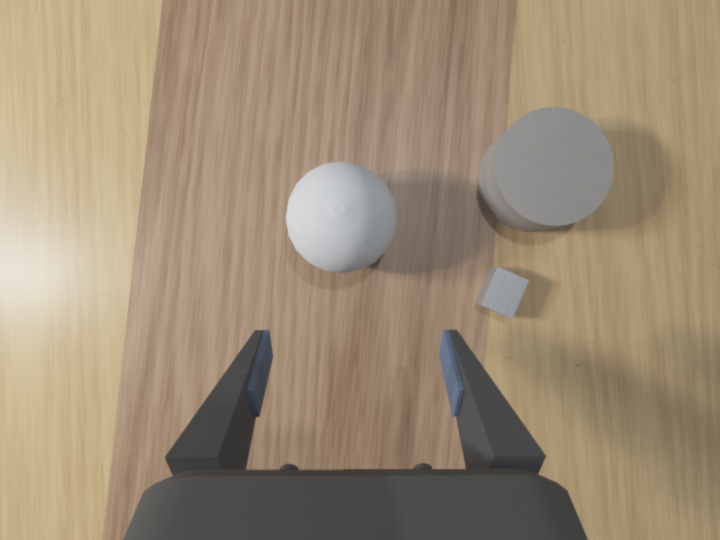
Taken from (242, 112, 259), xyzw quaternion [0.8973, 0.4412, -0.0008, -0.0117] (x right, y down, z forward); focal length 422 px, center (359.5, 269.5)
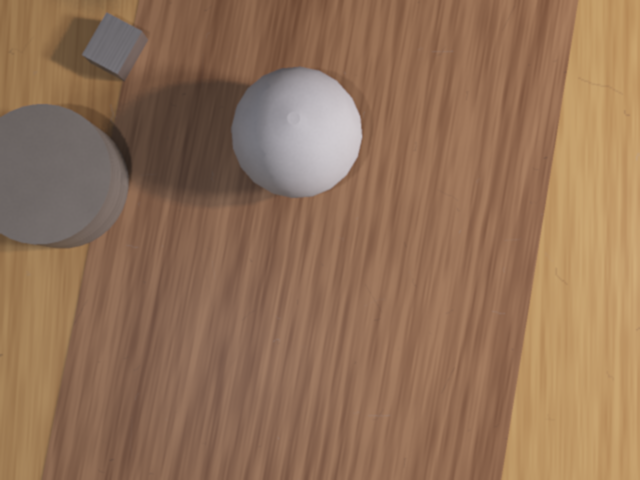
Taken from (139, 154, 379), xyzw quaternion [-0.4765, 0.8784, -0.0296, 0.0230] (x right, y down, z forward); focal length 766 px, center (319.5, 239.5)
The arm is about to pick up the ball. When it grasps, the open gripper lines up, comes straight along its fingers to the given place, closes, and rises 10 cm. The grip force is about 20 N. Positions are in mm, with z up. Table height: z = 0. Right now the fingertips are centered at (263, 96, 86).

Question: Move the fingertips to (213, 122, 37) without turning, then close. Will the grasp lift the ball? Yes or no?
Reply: Yes

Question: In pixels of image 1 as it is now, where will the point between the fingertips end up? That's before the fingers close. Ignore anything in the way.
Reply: (338, 225)

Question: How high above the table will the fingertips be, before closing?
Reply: 37 mm

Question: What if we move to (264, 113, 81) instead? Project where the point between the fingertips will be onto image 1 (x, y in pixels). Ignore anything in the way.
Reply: (390, 318)

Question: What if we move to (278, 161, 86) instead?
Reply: (503, 275)

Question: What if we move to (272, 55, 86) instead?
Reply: (289, 423)

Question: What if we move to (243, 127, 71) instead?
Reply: (384, 261)
